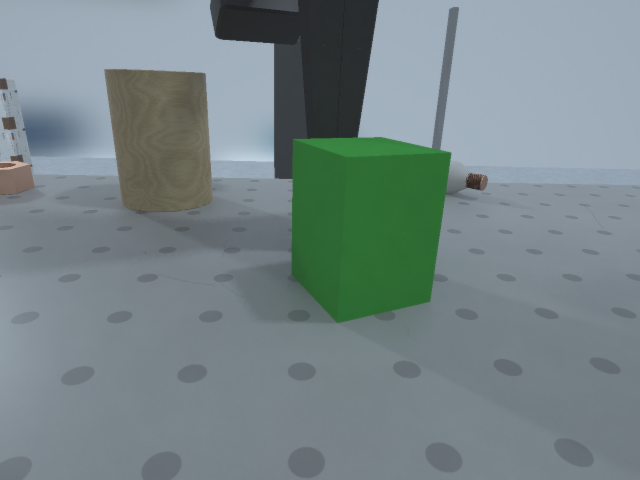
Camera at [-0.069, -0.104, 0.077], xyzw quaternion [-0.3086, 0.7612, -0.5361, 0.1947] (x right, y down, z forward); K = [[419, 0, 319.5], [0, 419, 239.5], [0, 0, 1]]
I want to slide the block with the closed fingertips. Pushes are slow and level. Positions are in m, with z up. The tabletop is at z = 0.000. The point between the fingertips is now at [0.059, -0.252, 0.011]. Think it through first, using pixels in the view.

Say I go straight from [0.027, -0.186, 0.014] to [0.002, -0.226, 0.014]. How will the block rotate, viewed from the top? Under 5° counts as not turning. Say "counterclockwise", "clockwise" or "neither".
Center of mass: [361, 220]
Path: [270, 284] to [397, 273]
Looking along the push, its line passes 0.018 m right of the center of mass.
Pushing on the right turns it counterclockwise.
Answer: counterclockwise
